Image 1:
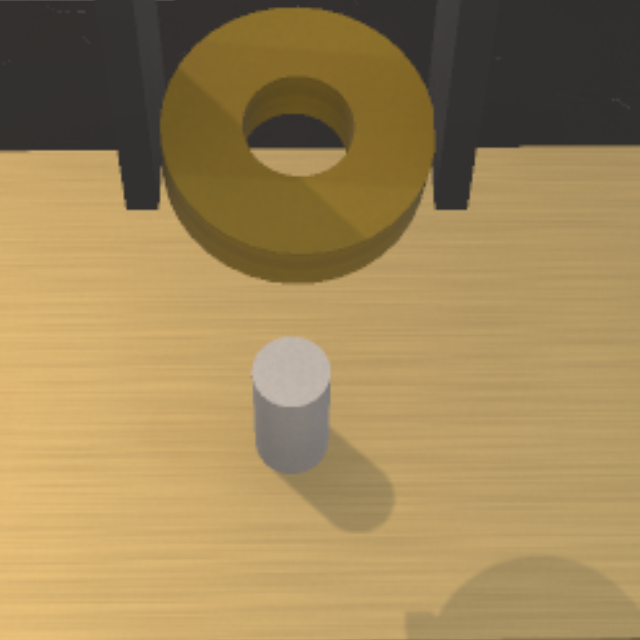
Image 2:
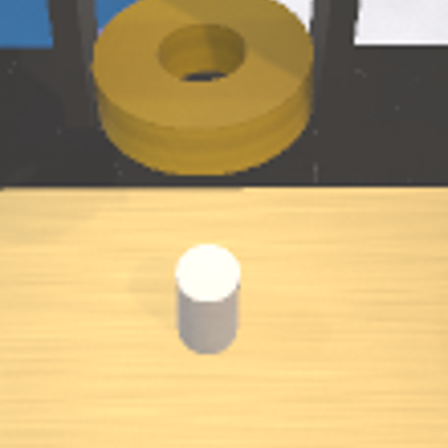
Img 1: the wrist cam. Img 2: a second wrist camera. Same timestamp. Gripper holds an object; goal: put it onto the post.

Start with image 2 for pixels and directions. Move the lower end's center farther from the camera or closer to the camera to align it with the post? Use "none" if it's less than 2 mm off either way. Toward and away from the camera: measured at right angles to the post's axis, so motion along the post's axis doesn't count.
none

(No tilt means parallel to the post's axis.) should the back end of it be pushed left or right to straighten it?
right

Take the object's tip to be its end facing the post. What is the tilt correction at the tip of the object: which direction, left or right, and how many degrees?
Left, 3.1°

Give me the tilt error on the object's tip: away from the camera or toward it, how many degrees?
Toward the camera, 11.0°

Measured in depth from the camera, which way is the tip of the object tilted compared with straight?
Toward the camera

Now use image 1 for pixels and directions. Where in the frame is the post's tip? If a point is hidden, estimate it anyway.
(291,371)

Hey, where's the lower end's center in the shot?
(294,161)

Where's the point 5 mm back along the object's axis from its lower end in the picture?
(296,140)

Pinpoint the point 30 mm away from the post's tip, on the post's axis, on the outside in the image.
(290,246)

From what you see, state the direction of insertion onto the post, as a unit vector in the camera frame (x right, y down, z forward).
[0.00, 0.63, 0.77]

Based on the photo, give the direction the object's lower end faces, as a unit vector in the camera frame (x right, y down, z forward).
[-0.05, 0.47, 0.88]

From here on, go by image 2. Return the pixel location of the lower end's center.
(205,99)

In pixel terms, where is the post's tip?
(207,272)

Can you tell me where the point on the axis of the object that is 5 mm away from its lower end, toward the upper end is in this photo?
(203,72)

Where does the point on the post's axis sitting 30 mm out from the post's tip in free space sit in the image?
(208,173)

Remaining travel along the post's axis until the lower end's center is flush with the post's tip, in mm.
47 mm

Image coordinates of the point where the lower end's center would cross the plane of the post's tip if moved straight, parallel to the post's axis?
(205,270)

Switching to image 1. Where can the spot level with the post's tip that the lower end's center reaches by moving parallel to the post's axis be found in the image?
(294,374)
